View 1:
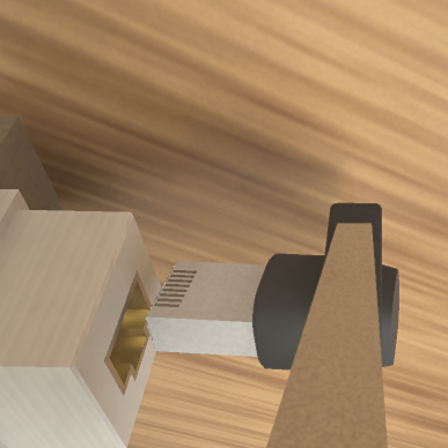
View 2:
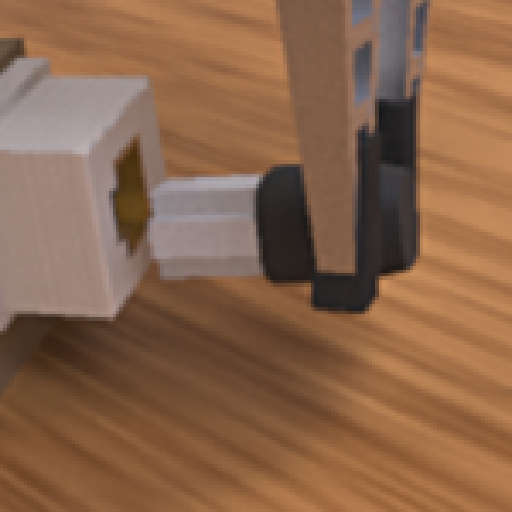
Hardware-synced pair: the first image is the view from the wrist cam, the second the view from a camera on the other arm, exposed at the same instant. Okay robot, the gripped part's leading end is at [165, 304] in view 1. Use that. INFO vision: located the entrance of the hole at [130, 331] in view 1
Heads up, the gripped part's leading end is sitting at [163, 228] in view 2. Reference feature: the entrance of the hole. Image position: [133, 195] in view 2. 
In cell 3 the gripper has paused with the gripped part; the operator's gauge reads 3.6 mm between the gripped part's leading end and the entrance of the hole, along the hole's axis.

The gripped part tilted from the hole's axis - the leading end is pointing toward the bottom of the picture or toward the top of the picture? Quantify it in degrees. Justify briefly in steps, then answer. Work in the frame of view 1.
Leading end at [165, 304]
30 mm back along its center line: [372, 315]
If it were straight, that would be at [373, 308]
The difference has a component of 6.9 px toward the bottom of the picture
At about 7.13 px/mm, that's 6.9 / 7.13 = 1.0 mm
Its tail end leans asin(1.0 / 30) = 2° that way, so its leading end points toward the top of the picture
=> up, 2 degrees
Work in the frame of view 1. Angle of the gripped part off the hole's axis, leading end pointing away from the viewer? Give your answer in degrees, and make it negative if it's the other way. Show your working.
If it were straight, the gripped part would be seen about 72° from end-on
It's seen about 67° from end-on
Its tail end leans 72 - 67 = 5° toward the viewer, so its leading end points away from the viewer
=> 5
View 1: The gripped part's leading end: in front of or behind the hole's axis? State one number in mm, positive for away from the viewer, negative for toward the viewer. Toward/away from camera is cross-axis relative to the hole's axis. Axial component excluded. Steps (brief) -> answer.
View 1: leading end at [165, 304], hole at [130, 331]
View 2: leading end at [163, 228], hole at [133, 195]
Let g be the gap along the axis, d the offset away from view 1's camera, and s the offset downward in view 1
s ≈ -3.9 mm
In view 1 it looks 4.3 mm out along the axis: 0.94 g + 0.35 d + 0.01 s = 4.3
In view 2 it looks 4.2 mm across the axis (down is positive): 0.88 d - 0.48 s = 4.2
Solving: g = 3.6 mm, d = 2.6 mm
=> 2.6
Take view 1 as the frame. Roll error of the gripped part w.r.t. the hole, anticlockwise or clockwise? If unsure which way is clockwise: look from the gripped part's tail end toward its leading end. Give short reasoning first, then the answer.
Across its leading end, its midline runs from [159, 281] to [171, 326]
Matched to the hole, that would run from [156, 286] to [173, 321]
So it's rolled about 12° clockwise
=> clockwise
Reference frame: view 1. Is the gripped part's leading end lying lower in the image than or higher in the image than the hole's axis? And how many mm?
higher, 3.9 mm
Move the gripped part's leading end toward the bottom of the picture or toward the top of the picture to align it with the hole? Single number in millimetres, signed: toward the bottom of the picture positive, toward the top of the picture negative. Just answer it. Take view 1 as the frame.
3.9
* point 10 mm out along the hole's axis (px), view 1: [202, 333]
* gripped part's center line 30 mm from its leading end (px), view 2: [384, 220]
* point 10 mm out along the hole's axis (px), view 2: [204, 198]
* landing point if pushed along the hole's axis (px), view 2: [138, 227]
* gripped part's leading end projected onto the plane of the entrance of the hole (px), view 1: [140, 304]
